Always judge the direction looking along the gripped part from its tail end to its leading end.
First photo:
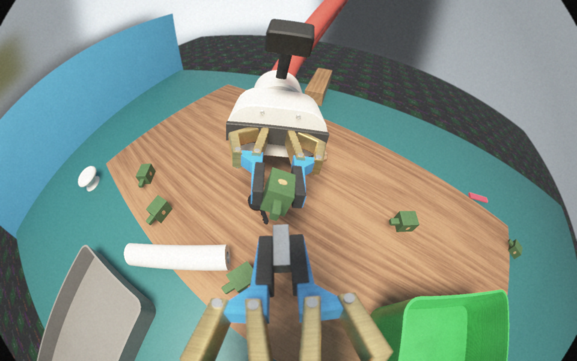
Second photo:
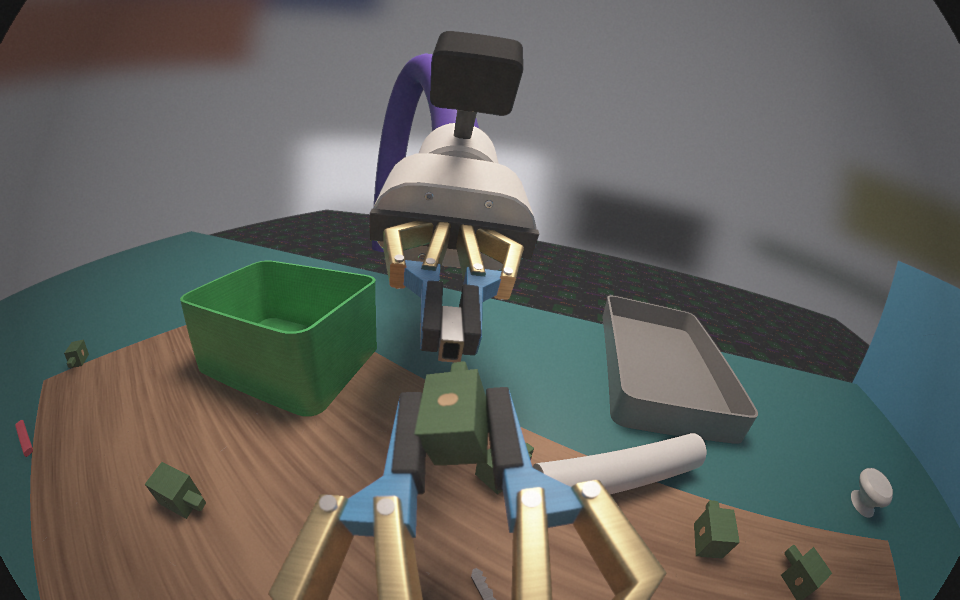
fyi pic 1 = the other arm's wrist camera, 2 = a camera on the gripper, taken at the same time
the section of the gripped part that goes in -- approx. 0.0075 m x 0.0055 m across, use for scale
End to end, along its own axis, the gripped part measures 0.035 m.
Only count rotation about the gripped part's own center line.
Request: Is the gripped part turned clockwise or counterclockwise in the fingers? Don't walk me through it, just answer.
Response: Counterclockwise

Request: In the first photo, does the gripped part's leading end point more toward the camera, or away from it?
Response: Toward

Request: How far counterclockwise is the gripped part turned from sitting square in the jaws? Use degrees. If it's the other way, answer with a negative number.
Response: 11.4
